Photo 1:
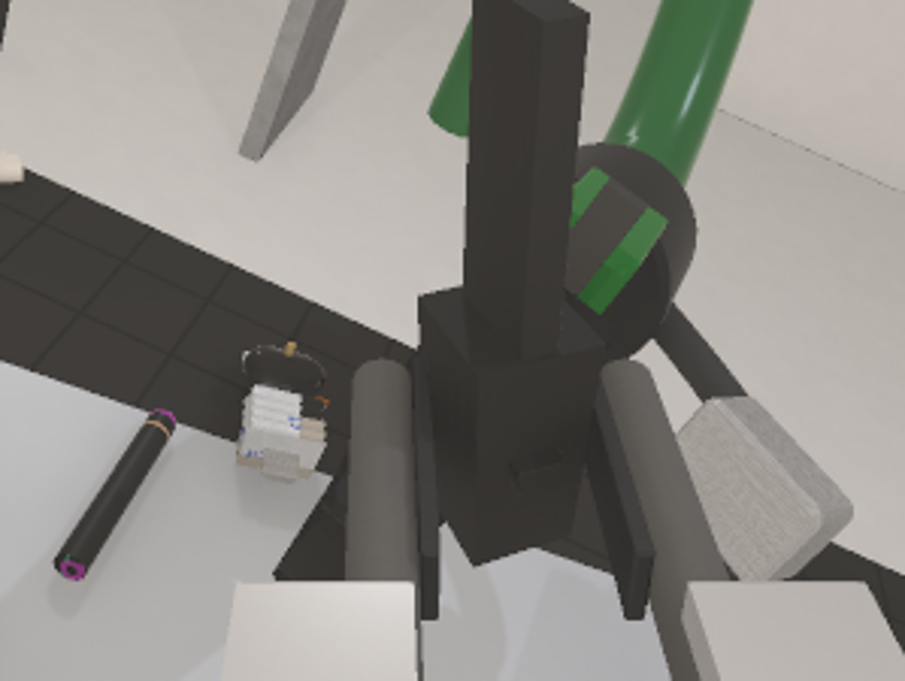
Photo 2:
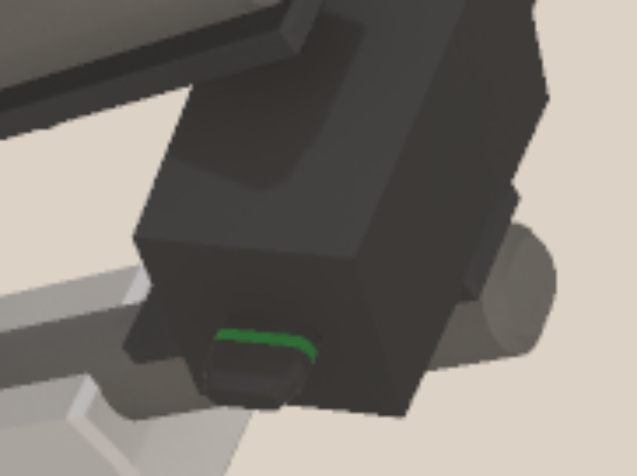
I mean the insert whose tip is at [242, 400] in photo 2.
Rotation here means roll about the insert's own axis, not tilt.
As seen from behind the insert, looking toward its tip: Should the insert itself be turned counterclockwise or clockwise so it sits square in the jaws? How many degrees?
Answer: Clockwise, 22°

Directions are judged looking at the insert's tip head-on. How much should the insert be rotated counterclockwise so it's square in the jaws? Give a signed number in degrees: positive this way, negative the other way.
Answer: 22

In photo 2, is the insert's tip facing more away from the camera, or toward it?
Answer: Toward
